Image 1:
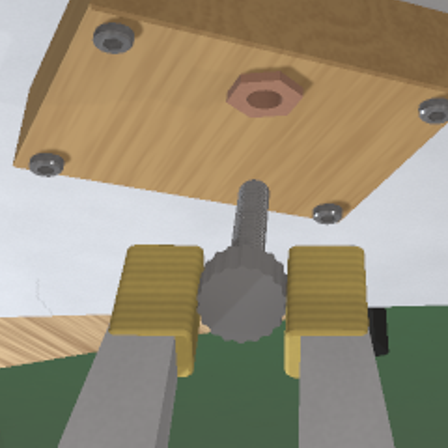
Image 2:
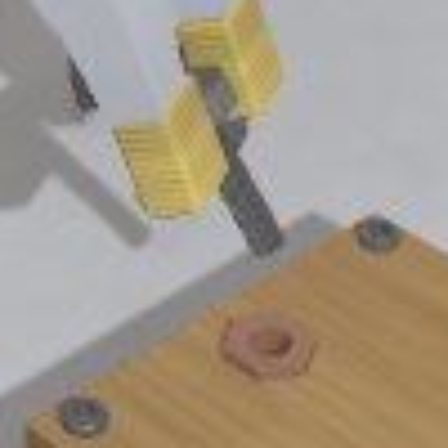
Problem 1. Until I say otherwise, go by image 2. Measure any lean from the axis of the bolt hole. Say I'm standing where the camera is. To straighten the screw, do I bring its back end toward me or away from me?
Toward
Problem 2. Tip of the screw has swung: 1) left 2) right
2
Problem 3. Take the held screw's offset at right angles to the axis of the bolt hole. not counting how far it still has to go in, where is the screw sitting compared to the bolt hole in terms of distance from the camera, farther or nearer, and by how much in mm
nearer, 1.2 mm
